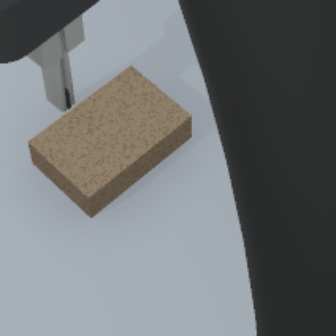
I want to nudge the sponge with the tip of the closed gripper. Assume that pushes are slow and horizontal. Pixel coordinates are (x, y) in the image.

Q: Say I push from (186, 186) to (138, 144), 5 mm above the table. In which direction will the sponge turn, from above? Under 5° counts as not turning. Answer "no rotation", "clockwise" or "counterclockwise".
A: counterclockwise
